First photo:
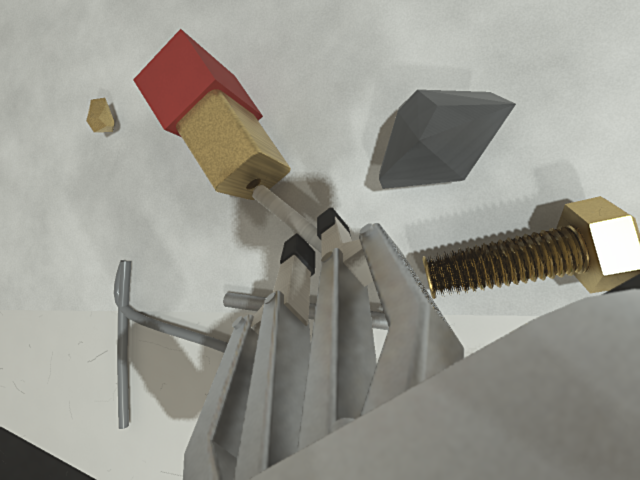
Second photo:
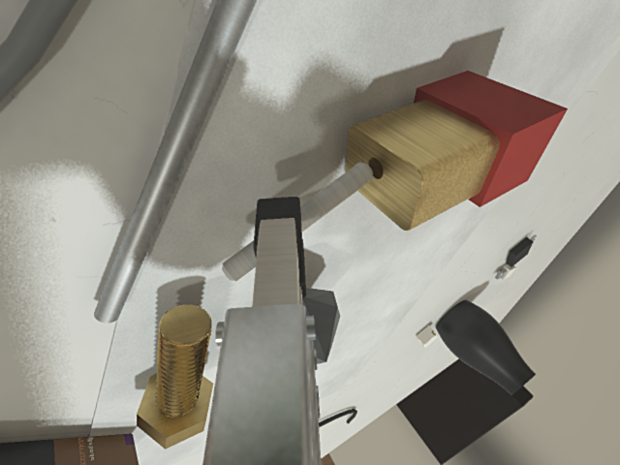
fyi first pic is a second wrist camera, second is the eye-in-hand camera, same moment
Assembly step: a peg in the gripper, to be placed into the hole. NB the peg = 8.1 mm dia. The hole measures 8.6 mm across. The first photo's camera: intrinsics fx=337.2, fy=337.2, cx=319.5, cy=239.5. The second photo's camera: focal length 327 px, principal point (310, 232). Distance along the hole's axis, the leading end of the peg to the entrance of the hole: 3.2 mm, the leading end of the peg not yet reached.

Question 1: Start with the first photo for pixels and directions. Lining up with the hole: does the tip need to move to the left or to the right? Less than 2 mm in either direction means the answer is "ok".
ok
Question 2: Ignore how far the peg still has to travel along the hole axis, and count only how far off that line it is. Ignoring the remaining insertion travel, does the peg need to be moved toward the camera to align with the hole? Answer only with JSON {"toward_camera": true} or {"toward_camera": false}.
{"toward_camera": true}
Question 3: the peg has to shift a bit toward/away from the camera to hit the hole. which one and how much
toward, 0.7 mm
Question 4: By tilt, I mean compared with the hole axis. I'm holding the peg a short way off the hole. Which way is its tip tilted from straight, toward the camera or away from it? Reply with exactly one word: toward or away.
away
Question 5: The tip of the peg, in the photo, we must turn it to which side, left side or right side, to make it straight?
right
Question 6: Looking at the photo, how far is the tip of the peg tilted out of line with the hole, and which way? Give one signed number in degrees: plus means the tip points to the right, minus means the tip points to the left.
-16°
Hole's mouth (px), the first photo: (253, 184)
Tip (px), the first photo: (256, 190)
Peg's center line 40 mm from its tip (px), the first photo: (316, 238)
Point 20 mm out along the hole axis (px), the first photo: (274, 216)
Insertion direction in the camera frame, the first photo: [-0.55, -0.82, 0.17]
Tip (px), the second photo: (368, 169)
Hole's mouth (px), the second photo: (375, 168)
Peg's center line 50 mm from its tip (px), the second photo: (258, 250)
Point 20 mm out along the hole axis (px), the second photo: (331, 187)
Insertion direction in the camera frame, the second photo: [0.85, -0.40, 0.33]
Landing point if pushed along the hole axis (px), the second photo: (374, 166)
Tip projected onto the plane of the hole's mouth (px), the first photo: (253, 185)
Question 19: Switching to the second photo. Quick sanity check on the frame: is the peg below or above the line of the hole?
Above
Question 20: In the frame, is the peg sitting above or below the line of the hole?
Above
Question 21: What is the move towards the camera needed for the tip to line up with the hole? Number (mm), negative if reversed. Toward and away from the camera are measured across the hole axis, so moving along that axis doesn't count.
-0.1
